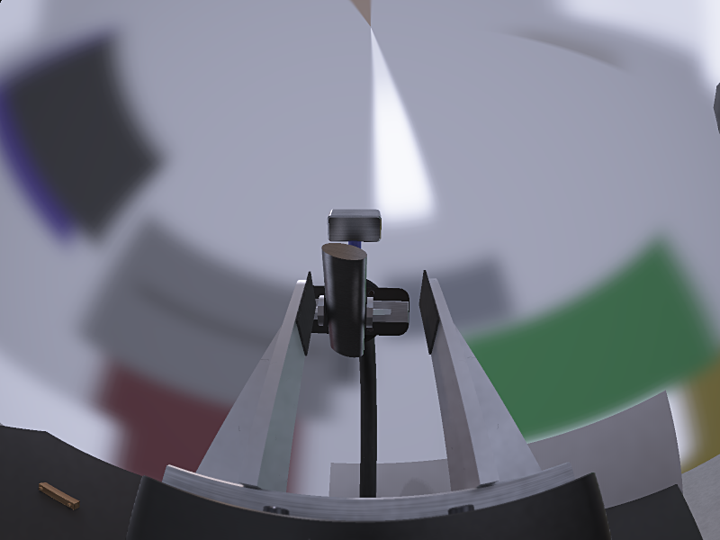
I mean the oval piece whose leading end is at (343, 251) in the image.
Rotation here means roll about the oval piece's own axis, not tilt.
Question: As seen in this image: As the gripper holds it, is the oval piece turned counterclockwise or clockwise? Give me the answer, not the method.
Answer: clockwise
